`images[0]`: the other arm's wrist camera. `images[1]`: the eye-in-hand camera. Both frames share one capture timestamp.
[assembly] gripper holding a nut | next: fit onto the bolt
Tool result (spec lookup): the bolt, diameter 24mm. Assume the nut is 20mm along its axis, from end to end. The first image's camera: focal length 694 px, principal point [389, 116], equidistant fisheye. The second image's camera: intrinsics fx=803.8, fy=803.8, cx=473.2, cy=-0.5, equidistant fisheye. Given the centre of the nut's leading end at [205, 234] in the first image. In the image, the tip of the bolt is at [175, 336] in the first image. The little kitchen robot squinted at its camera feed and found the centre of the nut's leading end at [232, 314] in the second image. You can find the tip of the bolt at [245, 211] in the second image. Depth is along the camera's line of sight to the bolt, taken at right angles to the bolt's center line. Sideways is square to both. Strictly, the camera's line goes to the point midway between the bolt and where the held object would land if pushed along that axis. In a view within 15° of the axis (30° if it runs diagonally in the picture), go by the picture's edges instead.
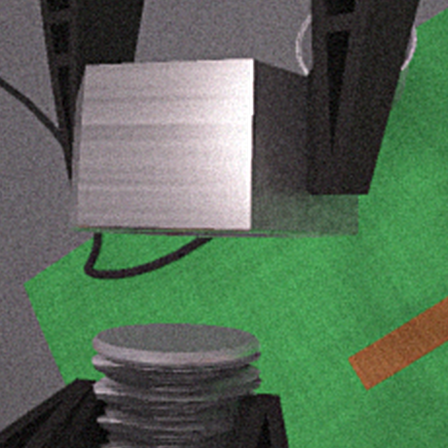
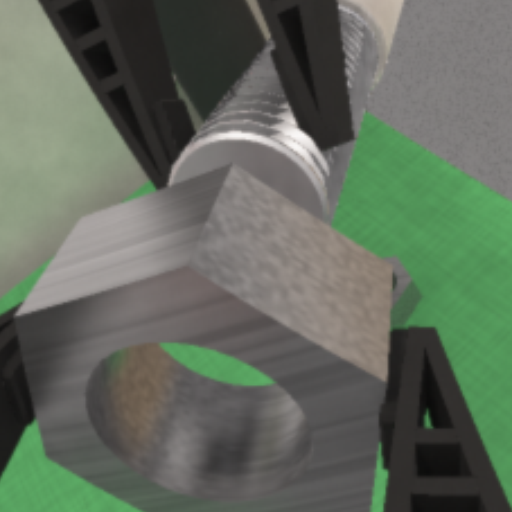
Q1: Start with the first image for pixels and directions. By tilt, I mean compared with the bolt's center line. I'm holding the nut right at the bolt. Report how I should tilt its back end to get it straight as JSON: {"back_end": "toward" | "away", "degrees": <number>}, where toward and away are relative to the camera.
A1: {"back_end": "toward", "degrees": 3}
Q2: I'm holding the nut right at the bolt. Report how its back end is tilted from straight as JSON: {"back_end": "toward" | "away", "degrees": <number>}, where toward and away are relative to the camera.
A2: {"back_end": "away", "degrees": 3}
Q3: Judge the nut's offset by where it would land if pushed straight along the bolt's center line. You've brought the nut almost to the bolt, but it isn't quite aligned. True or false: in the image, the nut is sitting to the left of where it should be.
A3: False
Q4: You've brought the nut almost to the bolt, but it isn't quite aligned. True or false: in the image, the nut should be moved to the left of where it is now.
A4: True
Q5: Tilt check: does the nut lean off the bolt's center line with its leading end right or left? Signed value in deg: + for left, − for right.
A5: 0
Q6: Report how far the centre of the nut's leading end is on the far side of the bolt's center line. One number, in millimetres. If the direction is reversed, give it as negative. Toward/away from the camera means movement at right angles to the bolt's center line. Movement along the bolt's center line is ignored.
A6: +6.2
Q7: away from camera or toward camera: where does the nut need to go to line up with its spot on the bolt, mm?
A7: toward camera, 6.2 mm
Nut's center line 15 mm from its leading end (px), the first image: [207, 132]
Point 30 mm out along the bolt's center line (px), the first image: [178, 116]
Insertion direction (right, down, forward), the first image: [0.00, 0.99, -0.13]
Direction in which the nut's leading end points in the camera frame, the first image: [0.01, 0.98, -0.19]
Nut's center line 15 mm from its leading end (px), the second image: [206, 395]
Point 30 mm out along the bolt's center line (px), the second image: [180, 344]
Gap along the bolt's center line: 13.8 mm
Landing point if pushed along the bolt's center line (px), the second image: [255, 257]
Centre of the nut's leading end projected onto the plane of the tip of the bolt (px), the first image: [205, 328]
